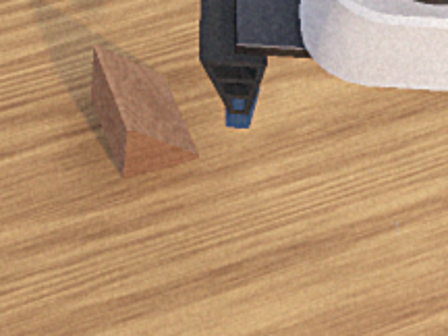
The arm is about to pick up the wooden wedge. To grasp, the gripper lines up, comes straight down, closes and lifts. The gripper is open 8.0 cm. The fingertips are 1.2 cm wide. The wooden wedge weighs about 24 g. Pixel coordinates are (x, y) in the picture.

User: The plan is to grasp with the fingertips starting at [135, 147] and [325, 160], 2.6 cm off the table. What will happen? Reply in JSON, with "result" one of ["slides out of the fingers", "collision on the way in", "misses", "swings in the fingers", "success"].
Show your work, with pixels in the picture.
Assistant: Way in: a finger hits the wooden wedge at [119, 111].
Answer: {"result": "collision on the way in"}
